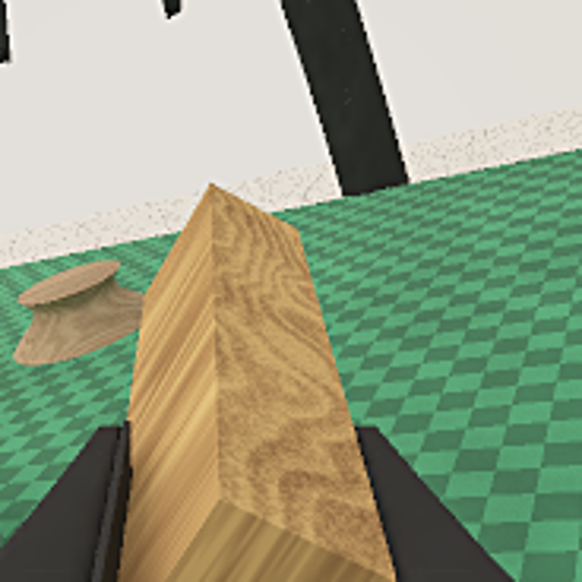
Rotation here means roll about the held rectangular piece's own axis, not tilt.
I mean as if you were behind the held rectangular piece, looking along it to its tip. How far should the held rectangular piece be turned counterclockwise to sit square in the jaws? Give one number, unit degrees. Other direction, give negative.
29
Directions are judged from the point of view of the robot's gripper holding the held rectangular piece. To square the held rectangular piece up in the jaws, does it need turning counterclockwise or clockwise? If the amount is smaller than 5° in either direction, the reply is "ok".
counterclockwise
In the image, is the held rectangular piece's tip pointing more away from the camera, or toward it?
away
